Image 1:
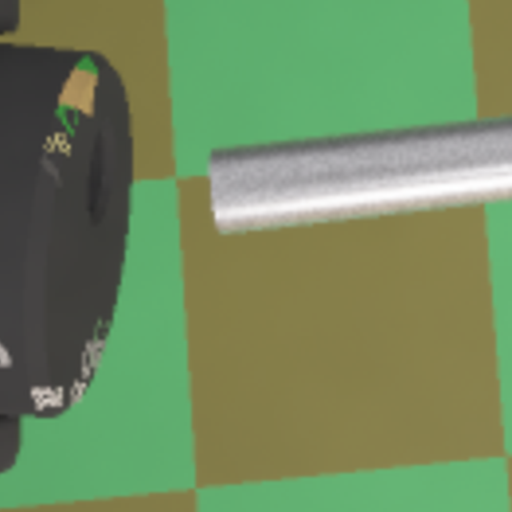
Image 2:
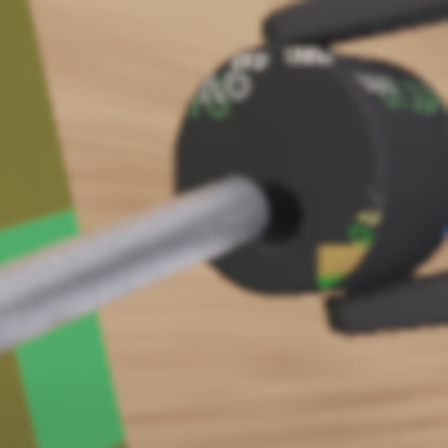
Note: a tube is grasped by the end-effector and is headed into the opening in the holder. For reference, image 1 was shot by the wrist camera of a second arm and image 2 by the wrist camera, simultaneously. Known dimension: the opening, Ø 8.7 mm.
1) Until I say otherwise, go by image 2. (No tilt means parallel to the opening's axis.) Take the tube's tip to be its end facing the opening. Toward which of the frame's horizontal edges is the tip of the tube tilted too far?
Toward the top edge
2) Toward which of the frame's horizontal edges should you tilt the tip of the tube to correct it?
Toward the bottom edge
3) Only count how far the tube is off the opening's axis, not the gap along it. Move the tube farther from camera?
Yes
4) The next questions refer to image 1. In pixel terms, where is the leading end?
[217, 191]
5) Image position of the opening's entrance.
[102, 172]
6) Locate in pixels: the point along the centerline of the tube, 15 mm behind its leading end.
[372, 173]
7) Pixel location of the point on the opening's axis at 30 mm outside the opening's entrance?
[409, 199]
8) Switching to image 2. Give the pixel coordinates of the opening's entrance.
[271, 215]
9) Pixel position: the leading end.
[239, 209]
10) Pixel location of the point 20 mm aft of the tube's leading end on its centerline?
[151, 245]
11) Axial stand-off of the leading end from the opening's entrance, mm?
11 mm
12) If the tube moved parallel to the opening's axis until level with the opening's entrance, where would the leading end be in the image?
[285, 207]
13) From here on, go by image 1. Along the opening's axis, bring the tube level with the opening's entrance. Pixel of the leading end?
[95, 180]
